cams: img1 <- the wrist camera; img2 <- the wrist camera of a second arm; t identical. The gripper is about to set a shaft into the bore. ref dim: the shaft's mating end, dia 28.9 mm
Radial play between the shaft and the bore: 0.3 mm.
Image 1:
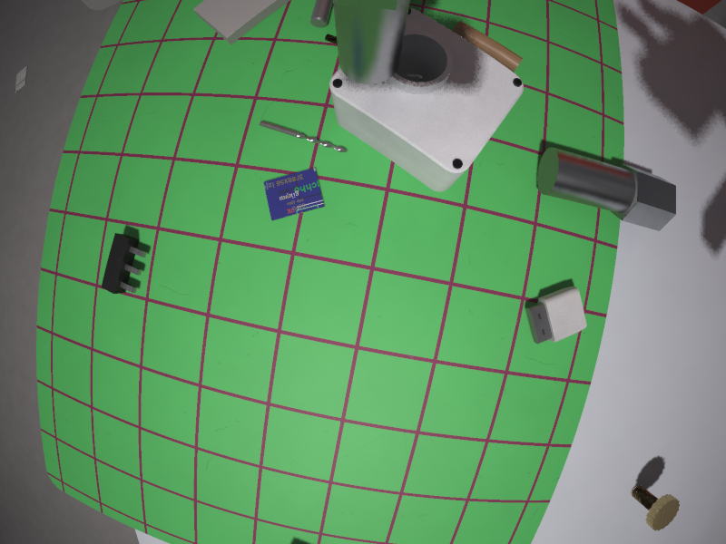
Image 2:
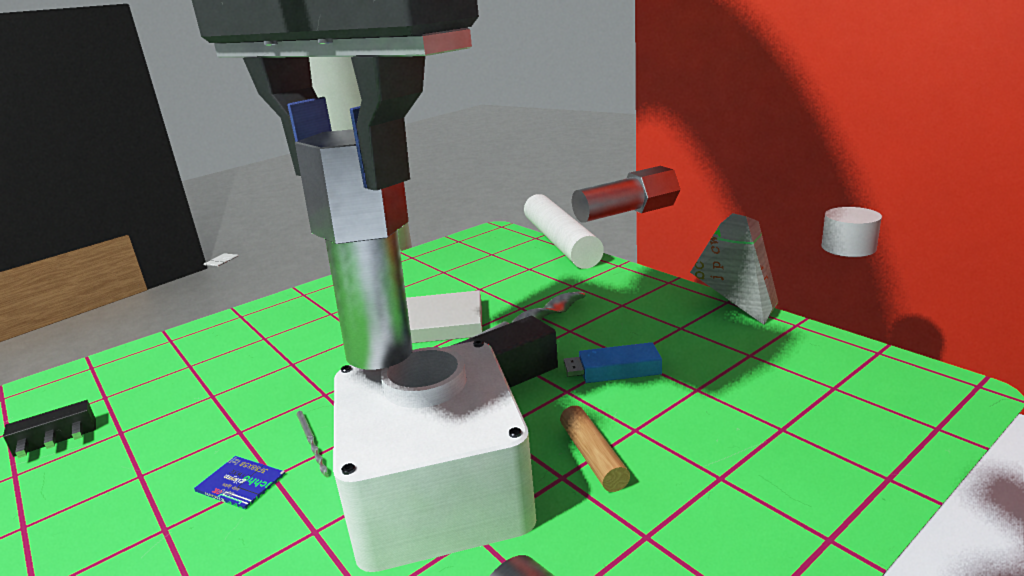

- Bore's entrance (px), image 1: (417, 57)
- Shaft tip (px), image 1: (369, 59)
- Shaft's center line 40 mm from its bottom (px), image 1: (371, 6)
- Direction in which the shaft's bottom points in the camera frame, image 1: [-0.02, 0.00, 1.00]
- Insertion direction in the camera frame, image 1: [0.00, -0.03, 1.00]
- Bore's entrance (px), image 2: (422, 367)
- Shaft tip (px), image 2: (379, 352)
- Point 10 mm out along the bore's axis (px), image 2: (419, 347)
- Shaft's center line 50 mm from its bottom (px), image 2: (363, 244)
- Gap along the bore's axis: 1.9 mm
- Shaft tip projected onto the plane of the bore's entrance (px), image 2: (380, 356)
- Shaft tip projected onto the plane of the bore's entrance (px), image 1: (369, 61)

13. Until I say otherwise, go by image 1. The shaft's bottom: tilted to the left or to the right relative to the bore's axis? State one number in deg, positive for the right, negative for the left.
-1

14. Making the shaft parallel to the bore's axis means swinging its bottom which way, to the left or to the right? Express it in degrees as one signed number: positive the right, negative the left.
1

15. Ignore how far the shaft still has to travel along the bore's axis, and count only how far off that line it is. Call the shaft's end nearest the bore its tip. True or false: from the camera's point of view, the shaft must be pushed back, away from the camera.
True

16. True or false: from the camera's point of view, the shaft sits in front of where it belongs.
True

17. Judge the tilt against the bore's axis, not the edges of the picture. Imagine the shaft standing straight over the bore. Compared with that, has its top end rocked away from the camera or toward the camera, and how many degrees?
Away from the camera, 2 degrees.

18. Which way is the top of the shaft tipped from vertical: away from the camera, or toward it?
away
